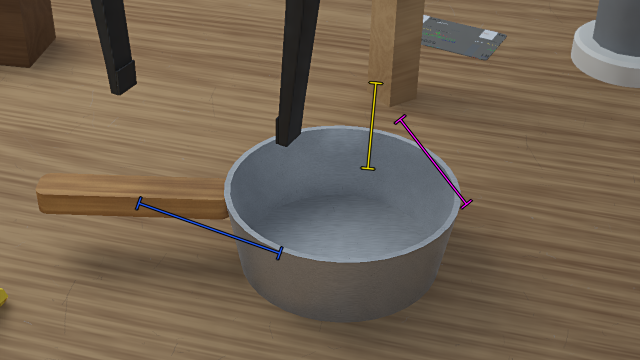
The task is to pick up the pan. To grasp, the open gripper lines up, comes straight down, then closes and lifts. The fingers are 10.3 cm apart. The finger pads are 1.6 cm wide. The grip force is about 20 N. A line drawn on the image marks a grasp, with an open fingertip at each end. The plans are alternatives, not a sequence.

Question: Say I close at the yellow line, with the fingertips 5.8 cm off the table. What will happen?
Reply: The fingers miss it, and close on air.

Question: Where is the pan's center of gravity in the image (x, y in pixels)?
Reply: [327, 230]

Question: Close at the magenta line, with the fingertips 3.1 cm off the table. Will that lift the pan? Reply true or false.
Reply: false
